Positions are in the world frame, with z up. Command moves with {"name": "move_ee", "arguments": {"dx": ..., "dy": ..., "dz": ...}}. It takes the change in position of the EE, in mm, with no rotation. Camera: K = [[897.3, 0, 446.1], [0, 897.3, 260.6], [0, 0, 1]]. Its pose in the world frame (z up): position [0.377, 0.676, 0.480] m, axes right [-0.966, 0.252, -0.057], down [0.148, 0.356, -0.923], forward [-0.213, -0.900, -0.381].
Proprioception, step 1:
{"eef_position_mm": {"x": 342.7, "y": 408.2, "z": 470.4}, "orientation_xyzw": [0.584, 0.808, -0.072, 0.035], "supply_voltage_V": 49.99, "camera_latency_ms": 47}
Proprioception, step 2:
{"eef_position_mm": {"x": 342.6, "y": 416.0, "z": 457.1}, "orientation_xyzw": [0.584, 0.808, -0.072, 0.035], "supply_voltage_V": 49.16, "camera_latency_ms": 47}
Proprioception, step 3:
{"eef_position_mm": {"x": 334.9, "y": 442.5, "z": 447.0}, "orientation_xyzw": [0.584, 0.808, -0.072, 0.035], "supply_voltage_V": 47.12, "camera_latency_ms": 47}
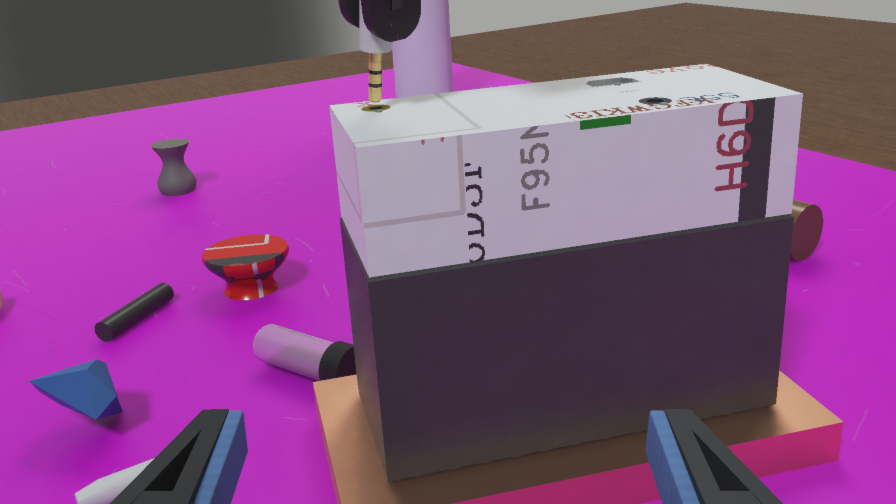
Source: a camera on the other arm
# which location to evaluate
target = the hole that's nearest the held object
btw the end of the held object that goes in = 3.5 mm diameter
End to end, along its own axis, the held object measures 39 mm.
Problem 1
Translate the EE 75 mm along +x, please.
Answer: {"name": "move_ee", "arguments": {"dx": 75.0, "dy": 0.0, "dz": 0.0}}
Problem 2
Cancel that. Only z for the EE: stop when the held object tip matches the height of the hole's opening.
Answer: {"name": "move_ee", "arguments": {"dx": 0.0, "dy": 0.0, "dz": -2.3}}
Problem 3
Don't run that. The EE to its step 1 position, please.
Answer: {"name": "move_ee", "arguments": {"dx": 7.8, "dy": -34.3, "dz": 23.4}}
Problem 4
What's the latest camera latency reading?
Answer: 47 ms
